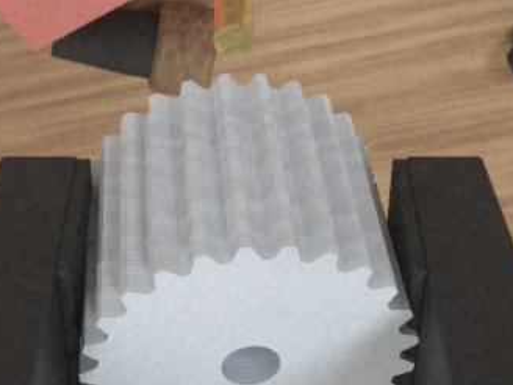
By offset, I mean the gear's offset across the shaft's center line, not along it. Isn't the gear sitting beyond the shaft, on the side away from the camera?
Yes

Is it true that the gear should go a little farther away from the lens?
No

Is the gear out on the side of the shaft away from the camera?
Yes

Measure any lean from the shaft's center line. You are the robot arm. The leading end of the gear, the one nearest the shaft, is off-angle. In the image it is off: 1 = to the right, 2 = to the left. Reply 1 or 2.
2
